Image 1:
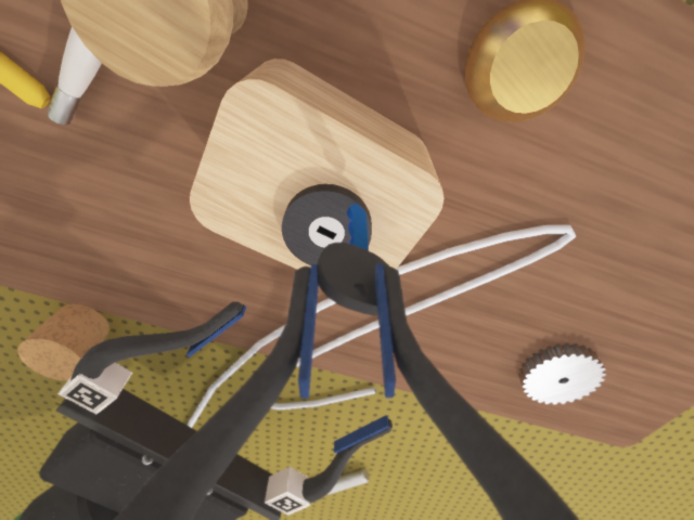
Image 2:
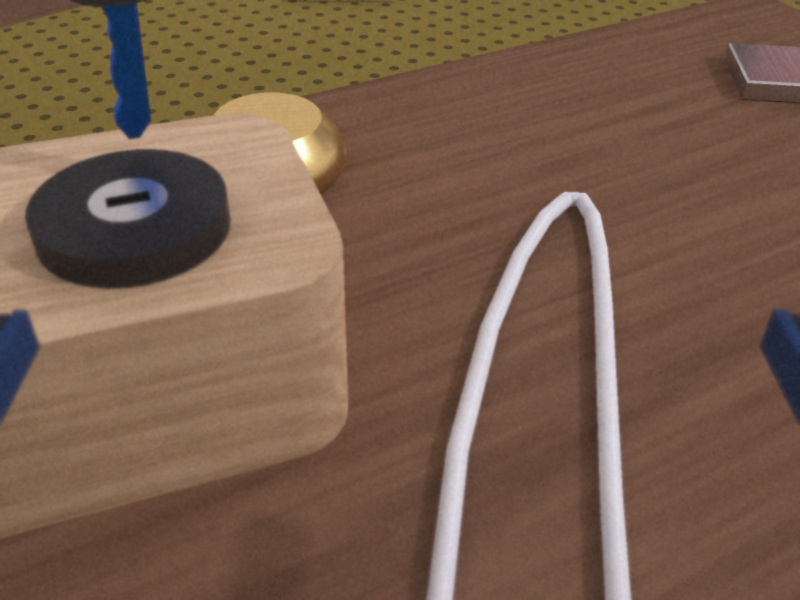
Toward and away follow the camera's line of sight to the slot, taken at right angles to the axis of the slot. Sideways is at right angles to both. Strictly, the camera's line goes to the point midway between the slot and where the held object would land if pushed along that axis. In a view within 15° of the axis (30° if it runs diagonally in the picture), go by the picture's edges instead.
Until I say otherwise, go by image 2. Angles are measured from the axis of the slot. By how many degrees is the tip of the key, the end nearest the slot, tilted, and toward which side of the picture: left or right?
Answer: 4° to the left
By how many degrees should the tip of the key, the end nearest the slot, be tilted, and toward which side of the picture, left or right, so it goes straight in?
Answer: 4° to the right
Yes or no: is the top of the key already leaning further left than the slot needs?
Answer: no
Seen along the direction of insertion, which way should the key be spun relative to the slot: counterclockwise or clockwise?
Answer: It should be spun clockwise.
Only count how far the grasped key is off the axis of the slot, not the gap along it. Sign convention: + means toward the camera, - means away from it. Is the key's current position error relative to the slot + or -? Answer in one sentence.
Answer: The error is -.
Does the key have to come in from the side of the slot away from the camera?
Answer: Yes
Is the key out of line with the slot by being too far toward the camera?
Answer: No
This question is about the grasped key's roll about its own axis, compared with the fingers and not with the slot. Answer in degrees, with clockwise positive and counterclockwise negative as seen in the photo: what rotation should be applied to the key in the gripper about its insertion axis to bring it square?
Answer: -24°
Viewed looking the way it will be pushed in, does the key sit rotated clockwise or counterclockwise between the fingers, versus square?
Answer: clockwise
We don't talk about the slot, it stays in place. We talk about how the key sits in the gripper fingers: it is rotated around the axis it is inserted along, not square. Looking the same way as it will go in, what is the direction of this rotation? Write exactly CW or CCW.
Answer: CW
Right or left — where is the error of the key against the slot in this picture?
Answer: Right
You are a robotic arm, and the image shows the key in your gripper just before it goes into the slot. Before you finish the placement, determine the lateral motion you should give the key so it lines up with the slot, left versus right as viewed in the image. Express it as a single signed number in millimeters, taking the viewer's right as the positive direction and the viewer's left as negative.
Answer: -3.1 mm
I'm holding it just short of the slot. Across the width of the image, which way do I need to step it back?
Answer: To the left.
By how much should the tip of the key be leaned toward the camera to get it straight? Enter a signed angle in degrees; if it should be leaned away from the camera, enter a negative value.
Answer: 2°
